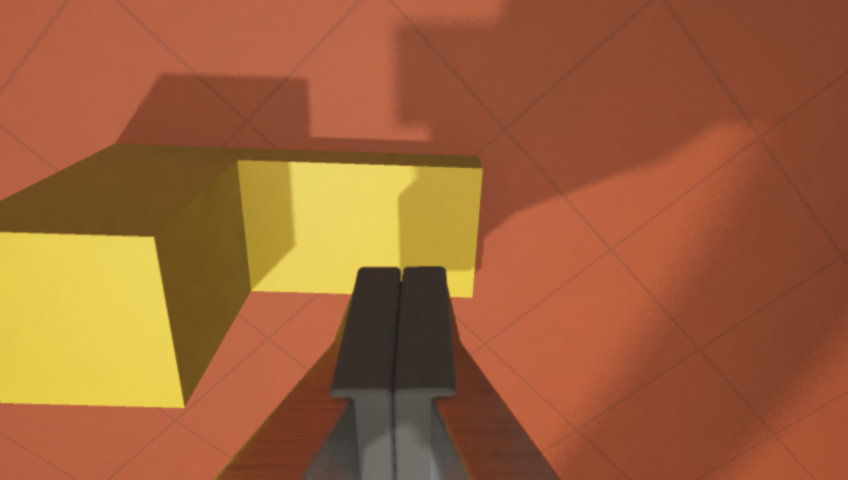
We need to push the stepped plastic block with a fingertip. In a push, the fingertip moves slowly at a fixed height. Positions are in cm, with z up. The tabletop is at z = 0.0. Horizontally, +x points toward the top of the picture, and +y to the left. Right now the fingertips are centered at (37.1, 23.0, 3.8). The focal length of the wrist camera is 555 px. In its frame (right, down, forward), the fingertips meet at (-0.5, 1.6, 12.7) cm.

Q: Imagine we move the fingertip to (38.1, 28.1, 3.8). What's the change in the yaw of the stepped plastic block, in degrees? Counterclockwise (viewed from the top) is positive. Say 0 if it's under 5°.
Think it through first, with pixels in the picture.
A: The push goes from (402, 309) to (174, 272).
In the picture, it goes mostly left.
The center of mass is at (206, 247). Projected to the push's height, it's at (183, 274).
The push's line passes through the center of mass.
Pushing left, through the center of mass, slides it with almost no turn.
Answer: 0

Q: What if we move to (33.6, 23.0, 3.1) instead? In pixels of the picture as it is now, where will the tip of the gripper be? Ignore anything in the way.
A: (405, 411)
